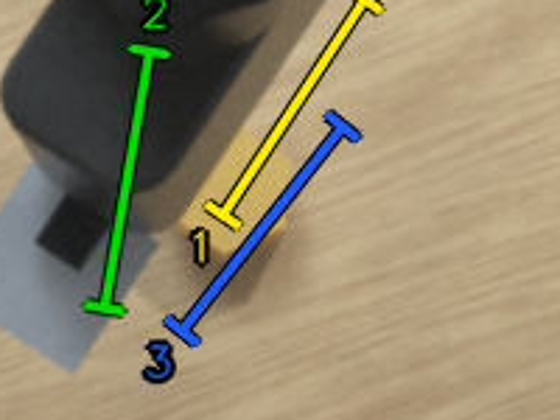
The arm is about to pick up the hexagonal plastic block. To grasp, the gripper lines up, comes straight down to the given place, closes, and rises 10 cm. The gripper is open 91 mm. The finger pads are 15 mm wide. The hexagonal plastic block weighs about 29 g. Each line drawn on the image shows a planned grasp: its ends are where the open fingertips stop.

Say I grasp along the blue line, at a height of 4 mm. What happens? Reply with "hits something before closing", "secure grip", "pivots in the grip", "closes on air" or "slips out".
secure grip
